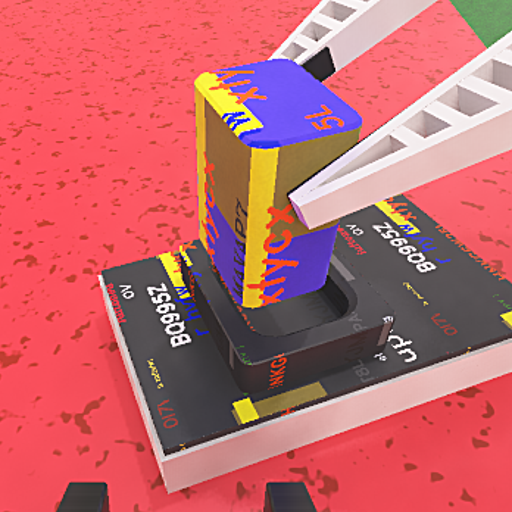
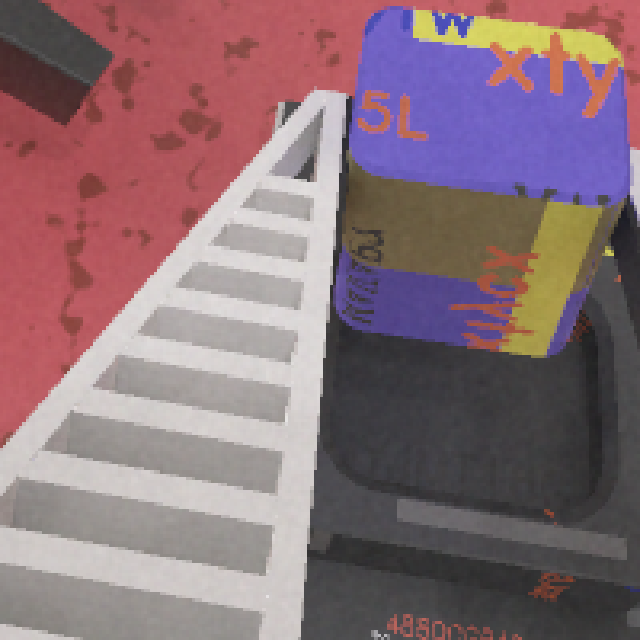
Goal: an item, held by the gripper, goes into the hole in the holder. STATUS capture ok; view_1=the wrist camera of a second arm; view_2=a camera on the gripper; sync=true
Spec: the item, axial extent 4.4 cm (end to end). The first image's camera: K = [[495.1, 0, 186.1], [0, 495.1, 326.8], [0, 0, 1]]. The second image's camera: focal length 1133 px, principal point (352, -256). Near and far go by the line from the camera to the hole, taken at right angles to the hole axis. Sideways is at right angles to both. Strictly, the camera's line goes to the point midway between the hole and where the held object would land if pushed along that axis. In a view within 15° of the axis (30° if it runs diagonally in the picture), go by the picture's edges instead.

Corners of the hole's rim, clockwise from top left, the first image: (206, 251), (293, 228), (361, 307), (259, 338)

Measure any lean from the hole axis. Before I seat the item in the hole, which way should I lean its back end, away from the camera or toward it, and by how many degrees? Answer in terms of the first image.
Away from the camera, by 3 degrees.

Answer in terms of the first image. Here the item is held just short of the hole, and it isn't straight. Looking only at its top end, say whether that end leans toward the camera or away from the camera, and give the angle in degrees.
Toward the camera, 3°
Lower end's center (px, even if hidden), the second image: (453, 260)
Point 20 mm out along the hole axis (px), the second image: (494, 316)
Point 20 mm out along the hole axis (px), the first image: (283, 222)

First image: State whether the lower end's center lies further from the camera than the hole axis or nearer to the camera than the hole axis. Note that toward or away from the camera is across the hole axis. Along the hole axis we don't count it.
Nearer

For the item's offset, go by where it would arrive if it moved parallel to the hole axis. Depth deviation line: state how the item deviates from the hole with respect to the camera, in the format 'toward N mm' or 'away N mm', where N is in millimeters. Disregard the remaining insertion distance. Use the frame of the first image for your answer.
toward 9 mm
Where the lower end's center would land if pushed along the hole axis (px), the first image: (256, 297)
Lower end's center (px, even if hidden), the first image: (258, 258)
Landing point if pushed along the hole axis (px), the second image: (438, 302)

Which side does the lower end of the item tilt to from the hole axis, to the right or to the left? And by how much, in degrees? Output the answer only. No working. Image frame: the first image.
Left, 1°
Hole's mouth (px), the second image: (470, 373)
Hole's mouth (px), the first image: (278, 277)
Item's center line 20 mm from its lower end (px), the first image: (264, 195)

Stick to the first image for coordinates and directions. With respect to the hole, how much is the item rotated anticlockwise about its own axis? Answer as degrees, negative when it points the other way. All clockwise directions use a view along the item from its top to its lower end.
0
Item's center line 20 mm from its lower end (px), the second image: (469, 193)

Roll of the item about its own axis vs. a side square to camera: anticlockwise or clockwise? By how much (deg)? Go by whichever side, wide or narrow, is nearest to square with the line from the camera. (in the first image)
Anticlockwise, 28°

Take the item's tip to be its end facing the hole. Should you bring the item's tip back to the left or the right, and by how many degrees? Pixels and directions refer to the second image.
The left, 3°

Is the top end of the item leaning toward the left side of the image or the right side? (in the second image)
Left side
